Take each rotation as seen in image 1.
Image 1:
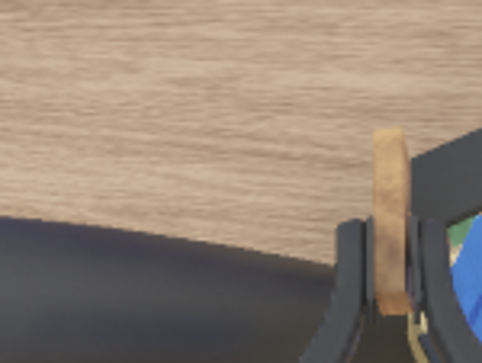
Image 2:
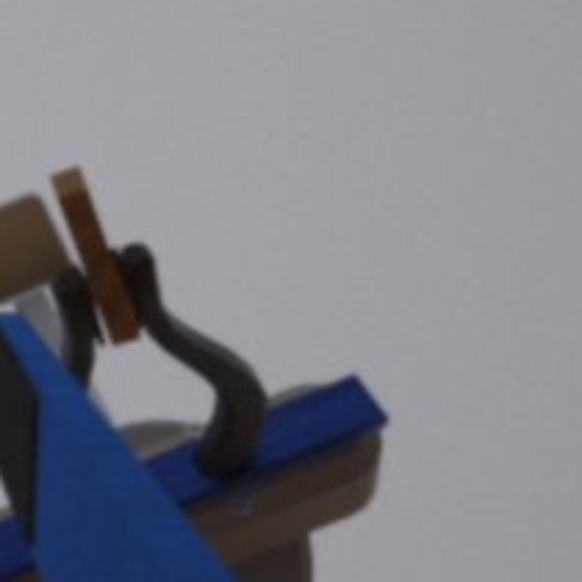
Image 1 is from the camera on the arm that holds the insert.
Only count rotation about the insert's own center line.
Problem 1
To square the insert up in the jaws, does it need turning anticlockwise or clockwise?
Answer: Clockwise
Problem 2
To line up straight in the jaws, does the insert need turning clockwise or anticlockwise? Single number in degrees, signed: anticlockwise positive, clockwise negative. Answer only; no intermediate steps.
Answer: -10
